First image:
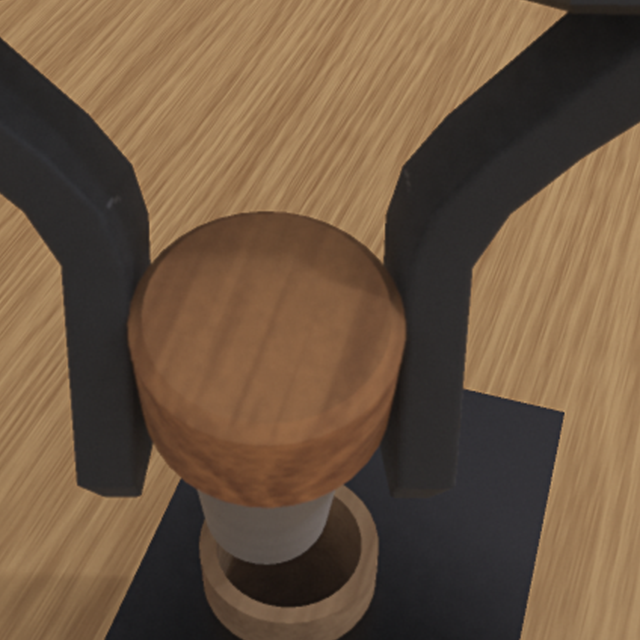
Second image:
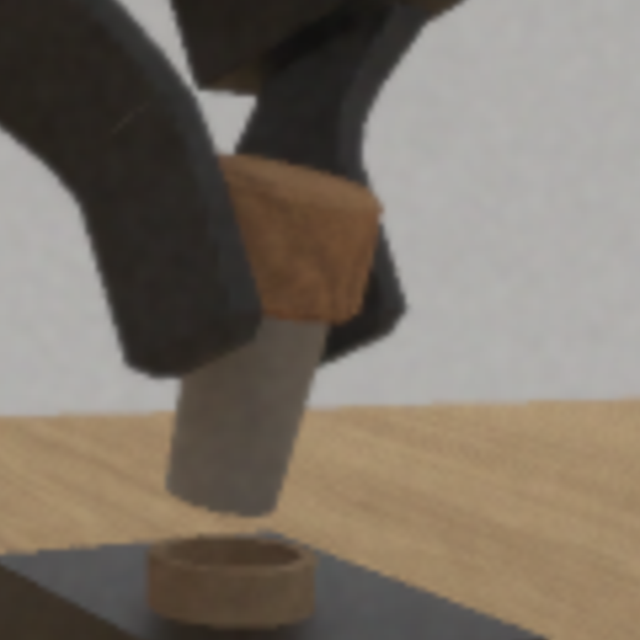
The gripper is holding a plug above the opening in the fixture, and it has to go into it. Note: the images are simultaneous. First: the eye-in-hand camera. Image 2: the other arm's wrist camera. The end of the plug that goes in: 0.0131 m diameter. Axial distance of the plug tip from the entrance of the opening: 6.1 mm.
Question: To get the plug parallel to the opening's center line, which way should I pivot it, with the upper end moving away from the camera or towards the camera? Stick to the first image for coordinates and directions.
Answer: Away
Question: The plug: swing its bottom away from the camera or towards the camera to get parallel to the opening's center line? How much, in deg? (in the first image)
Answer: Towards, 11 degrees
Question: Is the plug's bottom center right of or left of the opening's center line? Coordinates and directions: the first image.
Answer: Left
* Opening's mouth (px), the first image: (288, 541)
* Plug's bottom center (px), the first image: (266, 504)
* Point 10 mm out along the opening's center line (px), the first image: (287, 481)
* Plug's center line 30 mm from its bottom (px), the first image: (266, 328)
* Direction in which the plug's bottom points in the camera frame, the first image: [-0.01, 0.50, 0.86]
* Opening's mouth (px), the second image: (232, 552)
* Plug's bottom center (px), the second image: (220, 496)
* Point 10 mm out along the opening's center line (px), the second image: (236, 455)
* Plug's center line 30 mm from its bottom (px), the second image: (286, 196)
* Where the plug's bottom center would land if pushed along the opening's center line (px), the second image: (218, 555)
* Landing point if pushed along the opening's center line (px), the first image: (267, 540)
